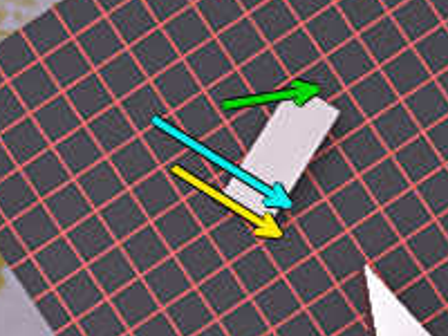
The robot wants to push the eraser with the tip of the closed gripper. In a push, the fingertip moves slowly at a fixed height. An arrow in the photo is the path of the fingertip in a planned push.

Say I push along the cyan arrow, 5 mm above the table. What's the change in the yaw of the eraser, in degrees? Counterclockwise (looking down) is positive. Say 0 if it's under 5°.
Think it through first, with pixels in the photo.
The push goes from (155, 120) to (287, 203).
In the photo, it goes mostly right.
The center of mass is at (279, 157).
The push's line passes below the center of mass.
Pushing right, below the center of mass, turns it counterclockwise.
Answer: 49
